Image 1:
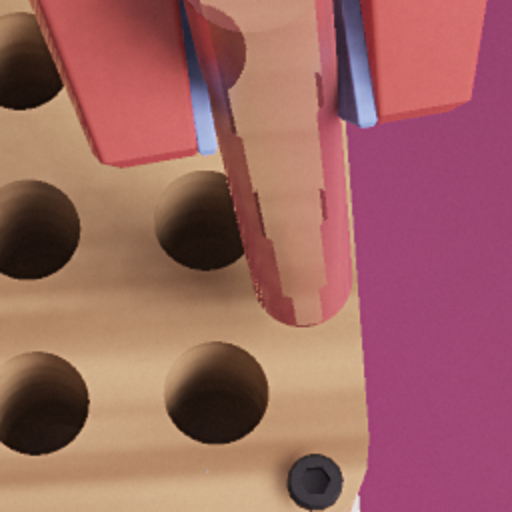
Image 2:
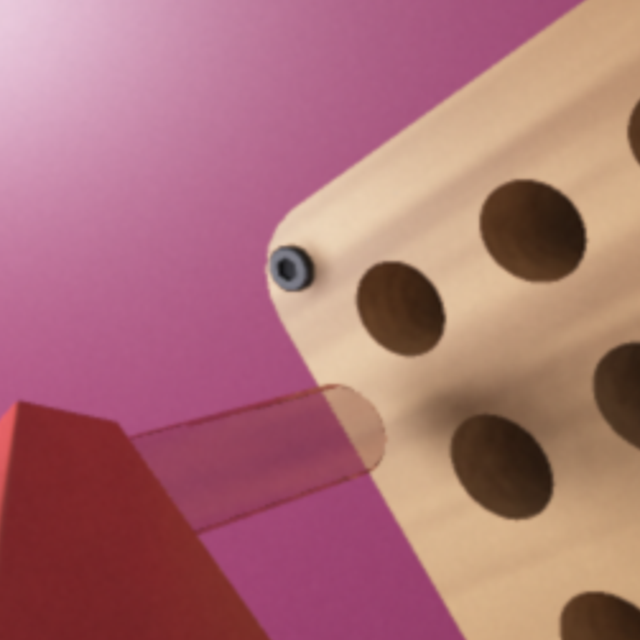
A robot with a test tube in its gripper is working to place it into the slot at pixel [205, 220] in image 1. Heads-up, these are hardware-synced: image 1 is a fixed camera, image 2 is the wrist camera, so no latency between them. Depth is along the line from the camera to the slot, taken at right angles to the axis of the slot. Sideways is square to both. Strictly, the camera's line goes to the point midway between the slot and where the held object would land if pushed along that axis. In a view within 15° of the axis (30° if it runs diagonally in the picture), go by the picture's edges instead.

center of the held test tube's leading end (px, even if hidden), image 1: (303, 281)
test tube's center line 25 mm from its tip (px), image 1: (290, 198)
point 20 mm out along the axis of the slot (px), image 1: (205, 149)
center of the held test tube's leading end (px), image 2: (346, 428)
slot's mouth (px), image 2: (500, 466)
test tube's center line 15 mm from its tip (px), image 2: (267, 453)
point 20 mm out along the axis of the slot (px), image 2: (388, 514)
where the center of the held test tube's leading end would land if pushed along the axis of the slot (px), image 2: (385, 415)
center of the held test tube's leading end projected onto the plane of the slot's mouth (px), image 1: (299, 302)
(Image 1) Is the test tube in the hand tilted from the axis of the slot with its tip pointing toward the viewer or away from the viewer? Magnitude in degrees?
1 degree away
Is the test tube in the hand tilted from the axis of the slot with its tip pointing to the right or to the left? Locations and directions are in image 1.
right
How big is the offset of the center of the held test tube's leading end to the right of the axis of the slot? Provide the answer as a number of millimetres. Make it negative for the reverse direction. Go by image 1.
9.7
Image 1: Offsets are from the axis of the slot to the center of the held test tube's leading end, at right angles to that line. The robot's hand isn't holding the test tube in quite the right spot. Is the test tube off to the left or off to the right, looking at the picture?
It's off to the right.
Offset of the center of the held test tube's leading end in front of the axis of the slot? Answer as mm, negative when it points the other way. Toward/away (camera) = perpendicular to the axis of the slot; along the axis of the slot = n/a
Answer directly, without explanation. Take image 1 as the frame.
7.6
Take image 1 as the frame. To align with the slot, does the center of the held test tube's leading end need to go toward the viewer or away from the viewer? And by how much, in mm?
7.6 mm away
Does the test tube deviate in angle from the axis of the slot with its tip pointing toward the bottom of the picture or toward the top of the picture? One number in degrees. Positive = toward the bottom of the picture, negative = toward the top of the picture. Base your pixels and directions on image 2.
1
